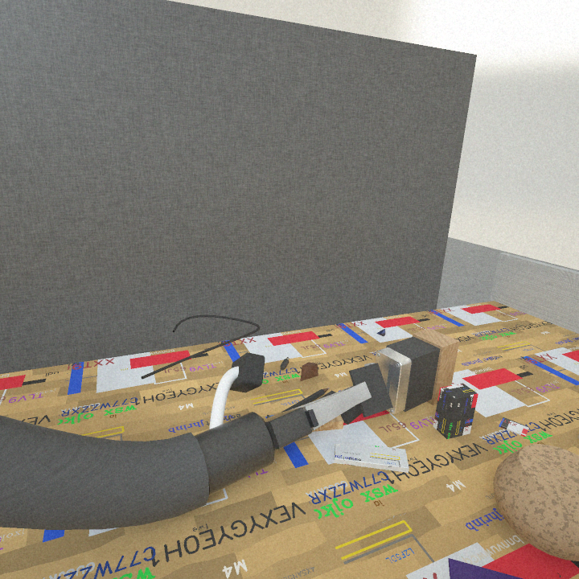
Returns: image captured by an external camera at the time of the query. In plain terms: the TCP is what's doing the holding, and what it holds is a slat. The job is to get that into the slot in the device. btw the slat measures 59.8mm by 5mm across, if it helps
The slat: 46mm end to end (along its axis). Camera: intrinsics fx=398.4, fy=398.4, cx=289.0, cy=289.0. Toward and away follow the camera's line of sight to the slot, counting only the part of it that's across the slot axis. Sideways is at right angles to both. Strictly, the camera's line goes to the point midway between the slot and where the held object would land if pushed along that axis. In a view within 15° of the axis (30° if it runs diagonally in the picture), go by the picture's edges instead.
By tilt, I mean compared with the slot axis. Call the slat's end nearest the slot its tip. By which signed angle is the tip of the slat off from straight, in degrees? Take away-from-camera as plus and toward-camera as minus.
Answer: -4°
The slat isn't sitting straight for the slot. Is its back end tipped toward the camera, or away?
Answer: Away
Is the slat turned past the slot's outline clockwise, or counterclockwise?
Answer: counterclockwise
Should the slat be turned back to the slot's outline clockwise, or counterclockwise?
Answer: clockwise
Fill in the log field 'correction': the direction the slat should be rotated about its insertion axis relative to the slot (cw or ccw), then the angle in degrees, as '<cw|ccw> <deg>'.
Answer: cw 38
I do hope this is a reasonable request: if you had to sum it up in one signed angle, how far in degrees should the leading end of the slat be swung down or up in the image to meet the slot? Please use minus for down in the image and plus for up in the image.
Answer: +4°
